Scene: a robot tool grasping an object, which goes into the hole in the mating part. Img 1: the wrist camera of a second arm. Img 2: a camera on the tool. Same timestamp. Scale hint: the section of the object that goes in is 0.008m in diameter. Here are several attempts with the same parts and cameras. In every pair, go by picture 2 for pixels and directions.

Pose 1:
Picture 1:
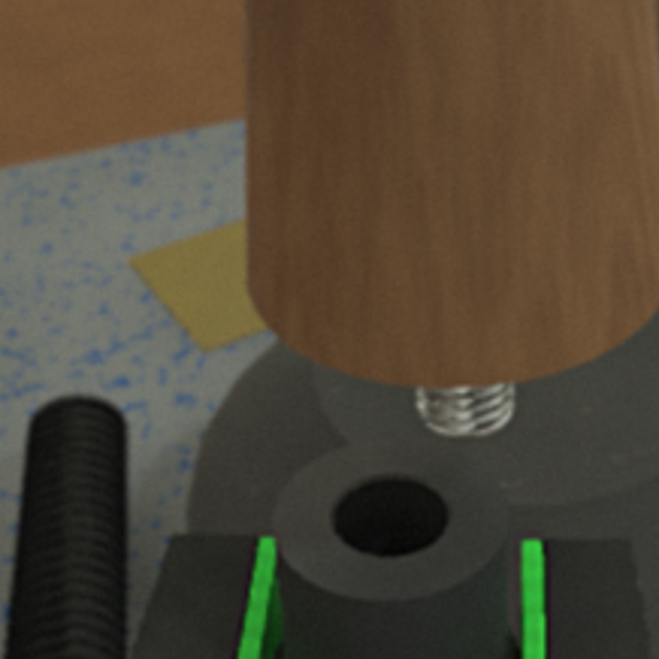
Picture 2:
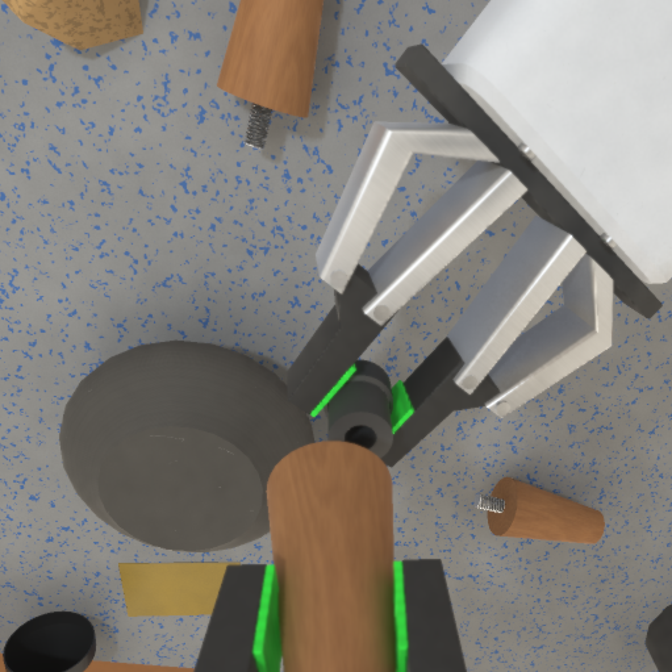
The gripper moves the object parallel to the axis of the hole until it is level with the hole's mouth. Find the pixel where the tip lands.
[328, 445]

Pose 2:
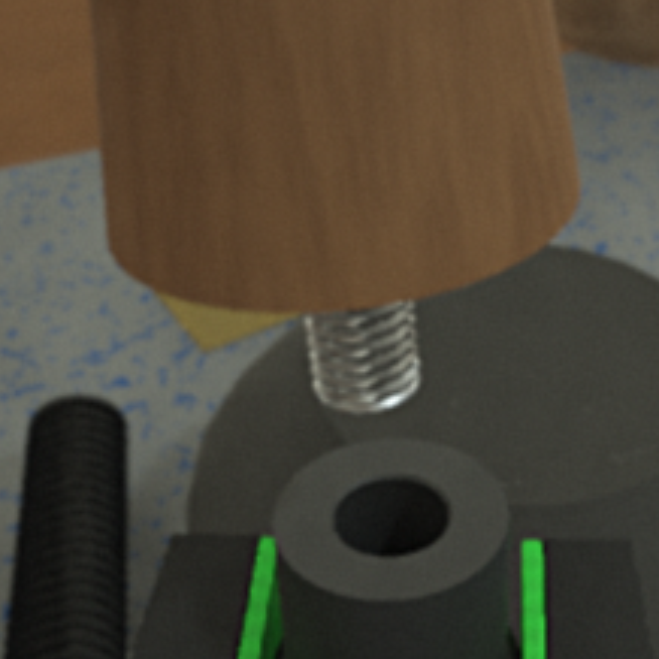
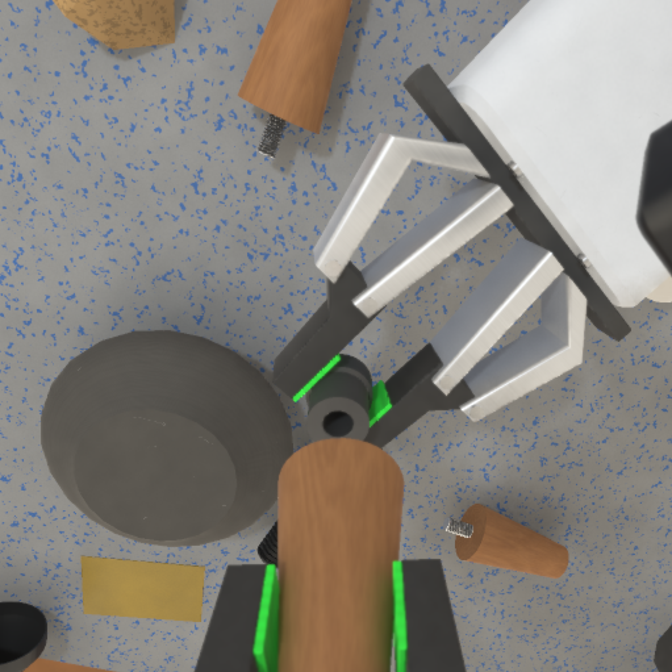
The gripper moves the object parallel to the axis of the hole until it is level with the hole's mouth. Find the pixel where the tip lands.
[343, 425]

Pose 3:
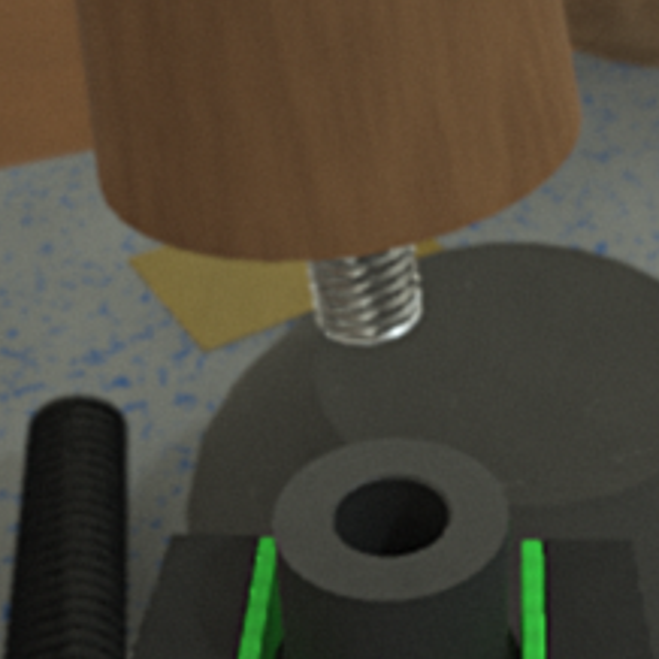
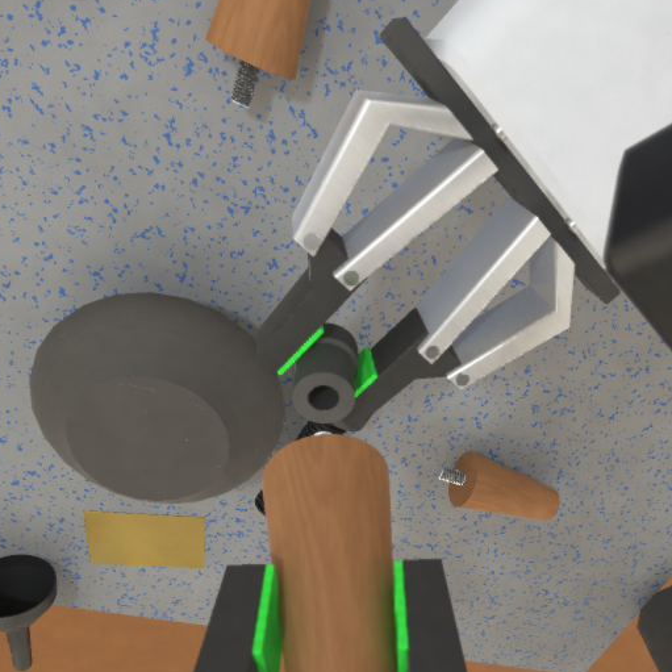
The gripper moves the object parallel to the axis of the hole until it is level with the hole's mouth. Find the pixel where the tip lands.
[324, 402]

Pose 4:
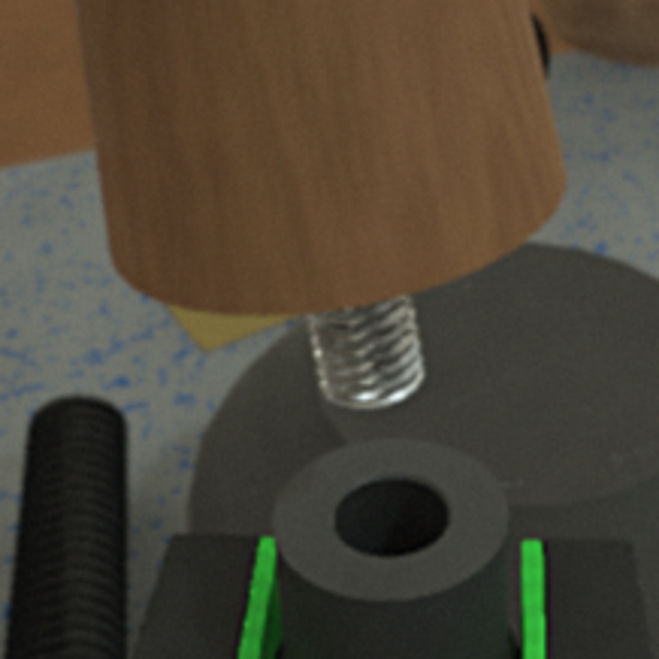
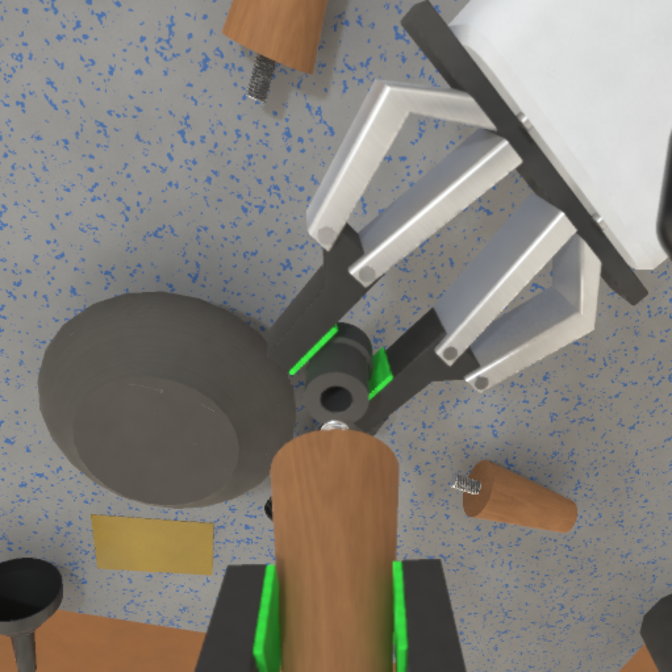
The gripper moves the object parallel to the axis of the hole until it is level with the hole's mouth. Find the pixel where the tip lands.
[336, 404]

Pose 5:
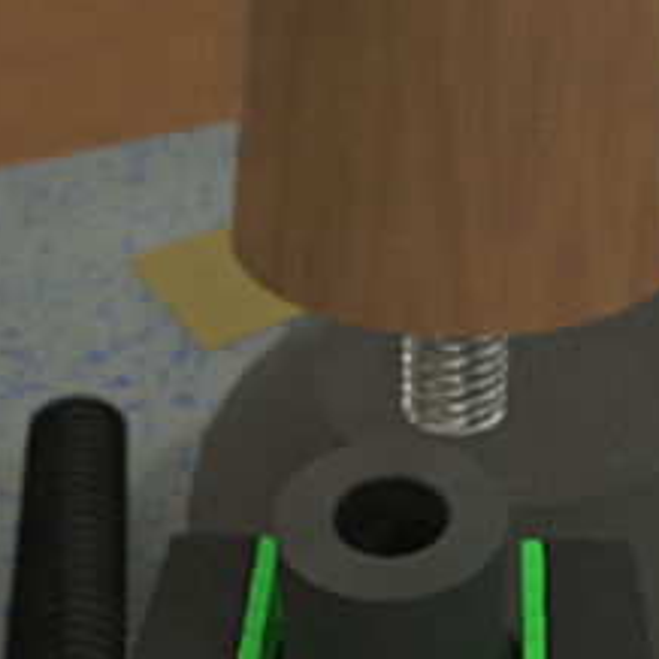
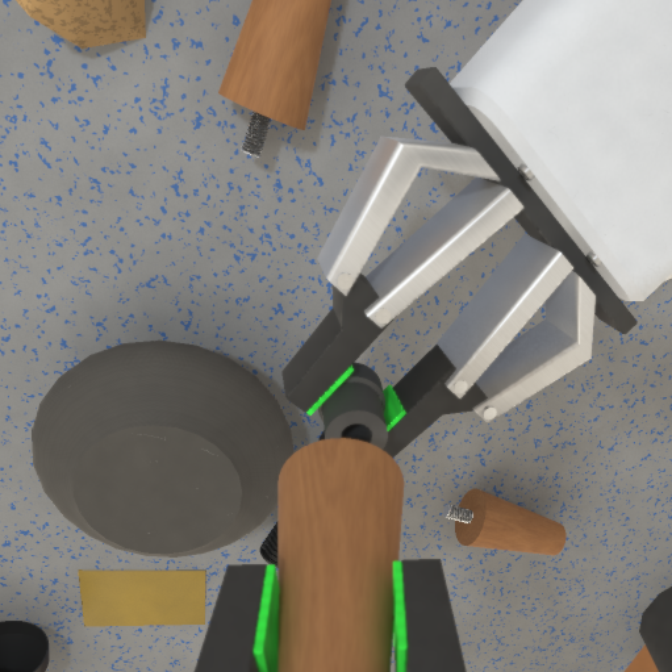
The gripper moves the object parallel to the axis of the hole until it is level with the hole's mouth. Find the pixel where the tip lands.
[340, 431]

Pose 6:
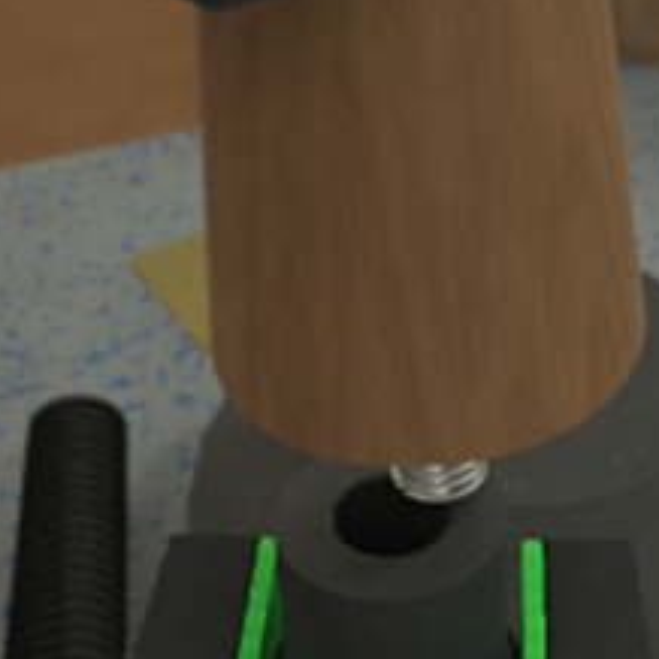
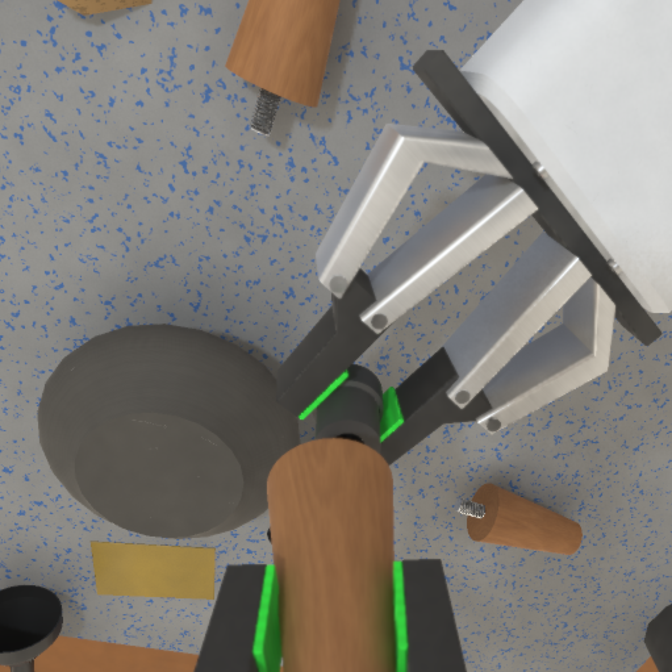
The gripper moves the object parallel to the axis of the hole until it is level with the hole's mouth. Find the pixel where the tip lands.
[328, 447]
